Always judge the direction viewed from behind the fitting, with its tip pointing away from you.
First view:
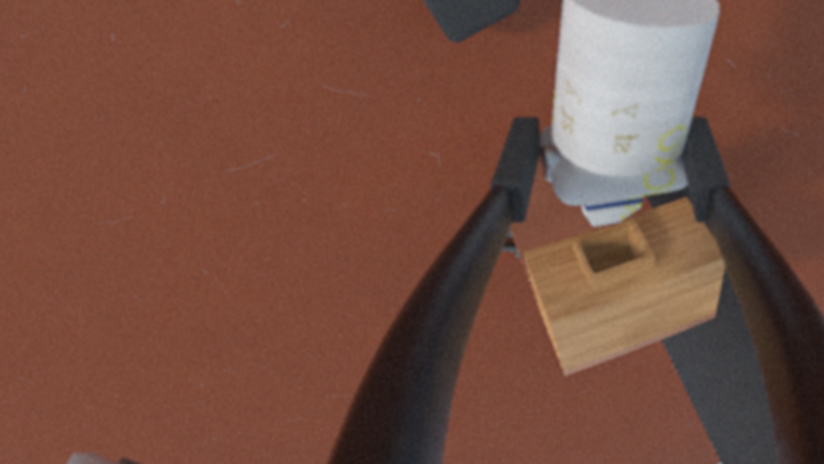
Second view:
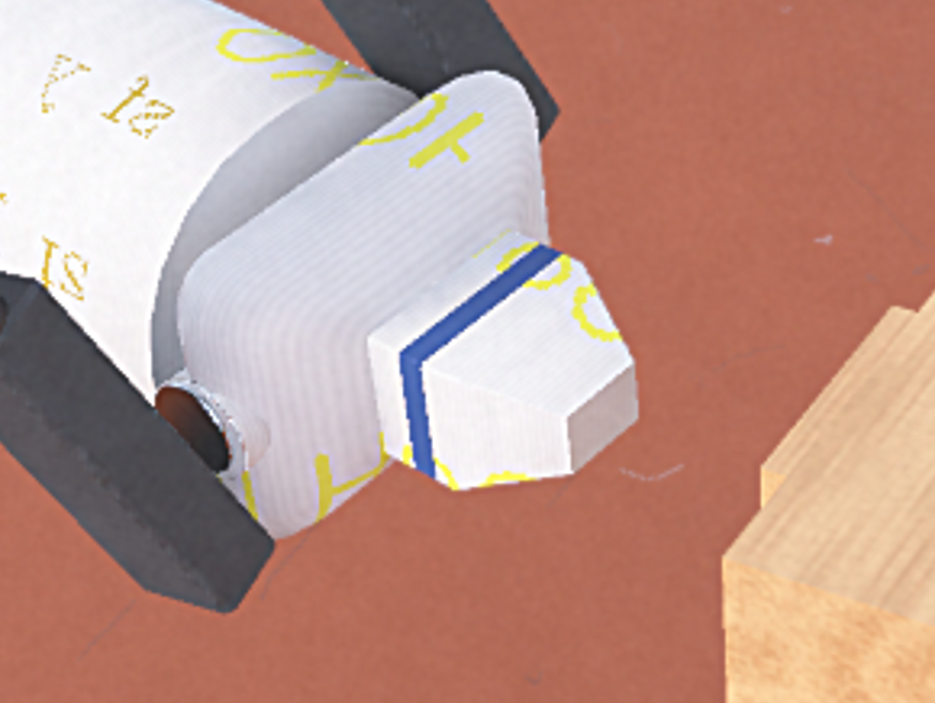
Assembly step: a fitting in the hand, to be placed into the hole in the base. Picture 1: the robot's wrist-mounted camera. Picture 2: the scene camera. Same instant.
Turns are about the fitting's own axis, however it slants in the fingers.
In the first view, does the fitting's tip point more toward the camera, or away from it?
Away

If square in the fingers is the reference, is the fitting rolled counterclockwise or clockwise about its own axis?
Counterclockwise
